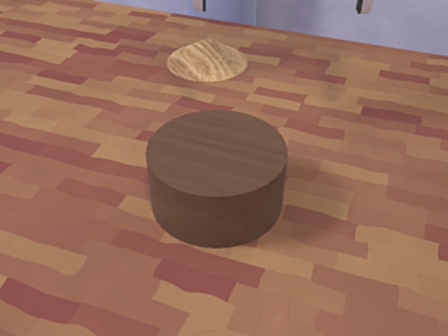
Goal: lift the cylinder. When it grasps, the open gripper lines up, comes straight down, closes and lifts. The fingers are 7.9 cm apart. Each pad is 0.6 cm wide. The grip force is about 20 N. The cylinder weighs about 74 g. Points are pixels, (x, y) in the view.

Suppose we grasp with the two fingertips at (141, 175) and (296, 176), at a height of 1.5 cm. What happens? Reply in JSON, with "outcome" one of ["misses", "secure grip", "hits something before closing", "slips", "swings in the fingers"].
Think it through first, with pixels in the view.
Way in: clear.
The fingers overlap it by 1.9 cm from their tips.
Width at the pads: 6.8 cm
Once gripped, the pads press on it head-on.
Weight: about 74 g
Center of mass: (216, 174), 0.2 cm horizontally from the middle of where it's gripped
The pads can hold that.
Answer: {"outcome": "secure grip"}
